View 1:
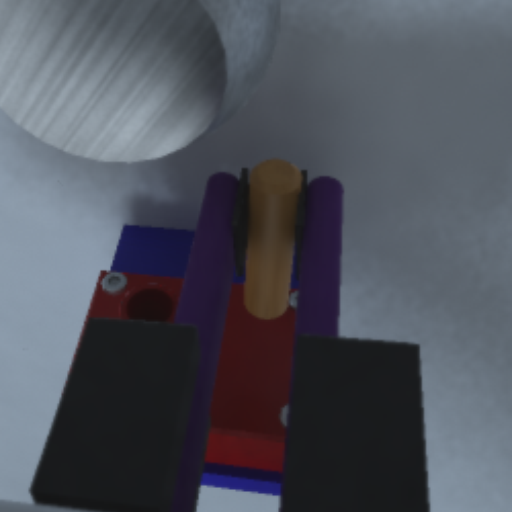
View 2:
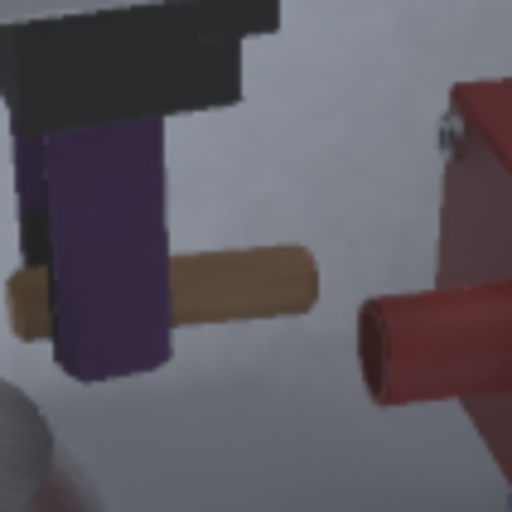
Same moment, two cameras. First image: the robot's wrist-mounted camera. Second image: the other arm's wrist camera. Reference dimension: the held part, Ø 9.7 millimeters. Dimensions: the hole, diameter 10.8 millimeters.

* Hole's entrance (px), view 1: [149, 307]
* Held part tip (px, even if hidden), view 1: [265, 304]
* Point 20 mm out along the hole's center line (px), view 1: [141, 248]
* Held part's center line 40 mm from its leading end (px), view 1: [276, 175]
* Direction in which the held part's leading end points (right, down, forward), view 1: [0.03, 0.72, 0.69]
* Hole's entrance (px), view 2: [372, 352]
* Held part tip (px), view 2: [312, 277]
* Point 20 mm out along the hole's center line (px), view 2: [217, 371]
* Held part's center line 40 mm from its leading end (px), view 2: [16, 306]
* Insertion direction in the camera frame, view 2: [0.95, -0.13, 0.28]
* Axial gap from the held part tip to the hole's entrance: 0.2 mm
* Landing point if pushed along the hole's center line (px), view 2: [314, 277]
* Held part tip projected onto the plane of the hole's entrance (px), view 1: [265, 305]
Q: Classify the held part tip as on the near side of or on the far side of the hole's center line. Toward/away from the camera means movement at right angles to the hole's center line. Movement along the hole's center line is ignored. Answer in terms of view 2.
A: Far side
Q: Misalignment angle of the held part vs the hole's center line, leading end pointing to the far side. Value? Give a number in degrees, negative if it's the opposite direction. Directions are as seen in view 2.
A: -1
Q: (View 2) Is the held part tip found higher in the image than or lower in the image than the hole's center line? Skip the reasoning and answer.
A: Higher
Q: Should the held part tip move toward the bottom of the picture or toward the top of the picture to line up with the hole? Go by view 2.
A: Down
